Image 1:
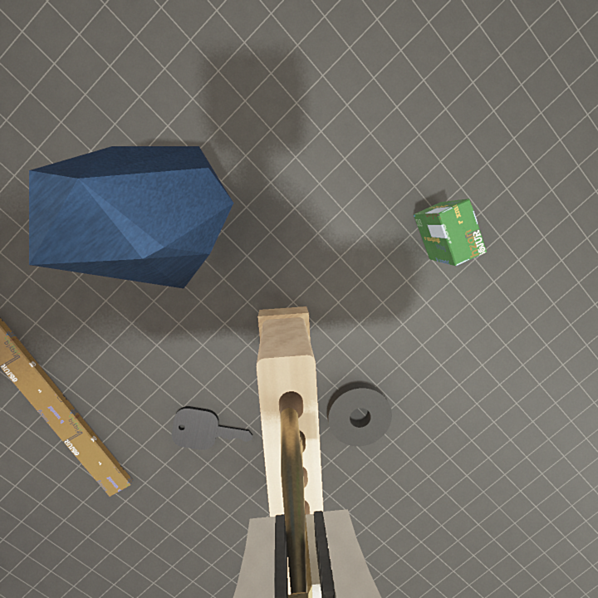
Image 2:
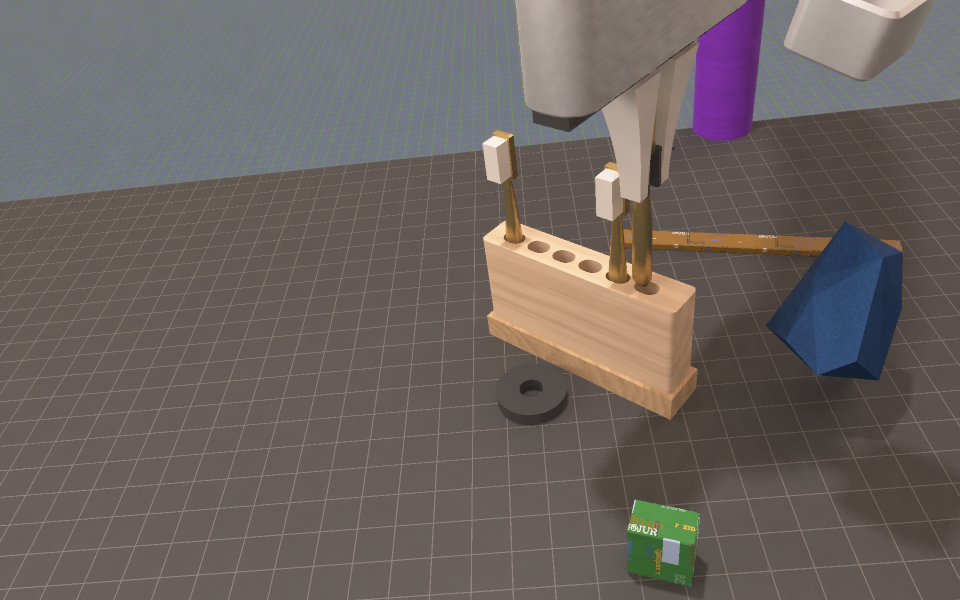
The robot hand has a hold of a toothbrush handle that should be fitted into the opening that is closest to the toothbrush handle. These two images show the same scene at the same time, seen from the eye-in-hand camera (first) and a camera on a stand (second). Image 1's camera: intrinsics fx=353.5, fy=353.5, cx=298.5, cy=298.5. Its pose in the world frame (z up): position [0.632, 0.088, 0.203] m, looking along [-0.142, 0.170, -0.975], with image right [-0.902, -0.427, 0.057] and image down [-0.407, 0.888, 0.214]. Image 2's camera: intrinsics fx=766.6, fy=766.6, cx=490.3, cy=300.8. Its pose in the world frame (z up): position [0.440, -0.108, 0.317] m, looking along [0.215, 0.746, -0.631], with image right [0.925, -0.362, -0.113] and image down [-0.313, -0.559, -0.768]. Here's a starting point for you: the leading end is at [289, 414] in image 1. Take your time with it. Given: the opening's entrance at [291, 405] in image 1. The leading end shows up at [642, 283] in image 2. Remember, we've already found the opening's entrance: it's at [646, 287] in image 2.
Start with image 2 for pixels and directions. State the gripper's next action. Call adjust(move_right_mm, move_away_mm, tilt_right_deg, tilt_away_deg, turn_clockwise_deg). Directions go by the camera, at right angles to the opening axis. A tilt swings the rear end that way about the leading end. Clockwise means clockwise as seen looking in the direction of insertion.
adjust(2.4, -2.7, 1, 0, 0)
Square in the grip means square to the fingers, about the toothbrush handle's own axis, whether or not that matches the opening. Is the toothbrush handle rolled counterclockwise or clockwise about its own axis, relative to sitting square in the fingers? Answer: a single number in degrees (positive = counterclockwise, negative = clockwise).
0.0
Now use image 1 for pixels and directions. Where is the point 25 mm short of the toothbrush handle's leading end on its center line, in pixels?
[291, 454]
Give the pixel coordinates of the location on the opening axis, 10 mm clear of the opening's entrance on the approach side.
[292, 419]
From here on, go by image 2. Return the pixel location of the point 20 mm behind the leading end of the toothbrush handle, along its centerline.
[642, 251]
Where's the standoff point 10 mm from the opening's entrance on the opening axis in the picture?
[647, 271]
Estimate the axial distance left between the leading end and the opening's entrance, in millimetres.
0.2
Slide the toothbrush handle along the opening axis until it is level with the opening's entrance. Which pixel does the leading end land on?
[642, 284]
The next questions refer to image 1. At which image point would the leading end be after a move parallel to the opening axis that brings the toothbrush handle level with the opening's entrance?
[289, 413]
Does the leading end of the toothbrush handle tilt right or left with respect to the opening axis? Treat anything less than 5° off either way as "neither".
neither
